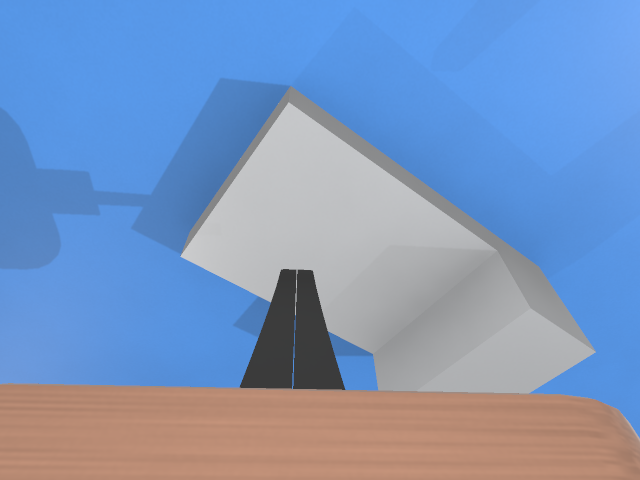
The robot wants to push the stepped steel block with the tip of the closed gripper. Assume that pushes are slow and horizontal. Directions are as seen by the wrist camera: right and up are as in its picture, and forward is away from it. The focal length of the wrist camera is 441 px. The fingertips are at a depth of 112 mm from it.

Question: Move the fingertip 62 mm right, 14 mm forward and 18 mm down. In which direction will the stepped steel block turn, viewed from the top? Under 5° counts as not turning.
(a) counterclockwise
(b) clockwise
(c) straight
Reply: b

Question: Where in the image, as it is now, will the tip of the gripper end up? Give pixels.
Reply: (514, 331)

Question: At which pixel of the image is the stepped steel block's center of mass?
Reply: (406, 292)

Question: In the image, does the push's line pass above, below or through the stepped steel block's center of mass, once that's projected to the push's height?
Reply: Above it

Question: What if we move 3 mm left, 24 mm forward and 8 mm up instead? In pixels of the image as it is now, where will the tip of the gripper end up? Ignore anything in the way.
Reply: (292, 244)

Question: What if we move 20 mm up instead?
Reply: (296, 196)

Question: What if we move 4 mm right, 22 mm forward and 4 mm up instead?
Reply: (313, 256)

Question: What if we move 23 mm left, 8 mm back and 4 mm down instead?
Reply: (196, 293)

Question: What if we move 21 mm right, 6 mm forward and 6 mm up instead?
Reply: (377, 251)

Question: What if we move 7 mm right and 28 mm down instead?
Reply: (324, 382)

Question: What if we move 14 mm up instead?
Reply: (296, 221)
